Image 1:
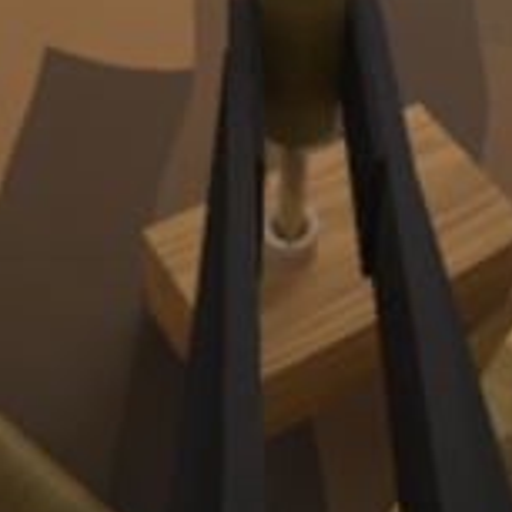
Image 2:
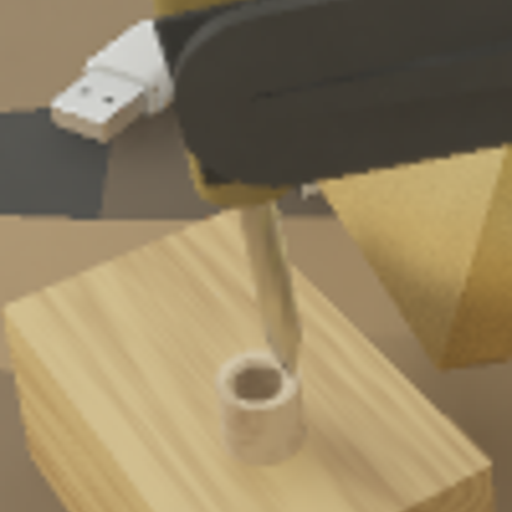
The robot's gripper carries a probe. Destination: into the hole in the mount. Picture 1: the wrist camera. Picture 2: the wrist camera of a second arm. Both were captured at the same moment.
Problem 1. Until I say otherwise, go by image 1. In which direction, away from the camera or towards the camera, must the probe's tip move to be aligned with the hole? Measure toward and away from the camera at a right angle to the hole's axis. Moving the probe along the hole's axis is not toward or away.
Away
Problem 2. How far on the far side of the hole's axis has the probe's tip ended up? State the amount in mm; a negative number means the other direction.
-4.0
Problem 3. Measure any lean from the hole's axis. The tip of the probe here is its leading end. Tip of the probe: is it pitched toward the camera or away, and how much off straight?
Toward, 4.7°
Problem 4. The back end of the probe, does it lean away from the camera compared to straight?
Yes
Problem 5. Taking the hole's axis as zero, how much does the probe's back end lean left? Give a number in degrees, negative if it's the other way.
1.1
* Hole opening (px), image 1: (289, 225)
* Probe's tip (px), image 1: (289, 244)
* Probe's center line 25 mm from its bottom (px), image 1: (294, 141)
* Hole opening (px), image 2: (258, 379)
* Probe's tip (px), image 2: (292, 376)
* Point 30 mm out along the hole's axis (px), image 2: (235, 170)
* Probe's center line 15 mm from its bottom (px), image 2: (271, 277)
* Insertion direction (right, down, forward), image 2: [0.08, 0.87, 0.49]
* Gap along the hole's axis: 0.2 mm
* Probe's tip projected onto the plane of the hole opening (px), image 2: (292, 377)
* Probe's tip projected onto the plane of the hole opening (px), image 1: (289, 244)
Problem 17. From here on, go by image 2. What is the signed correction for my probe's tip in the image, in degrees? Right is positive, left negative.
-4.8°
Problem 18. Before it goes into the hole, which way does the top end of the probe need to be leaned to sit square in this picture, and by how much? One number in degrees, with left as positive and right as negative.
-4.8°
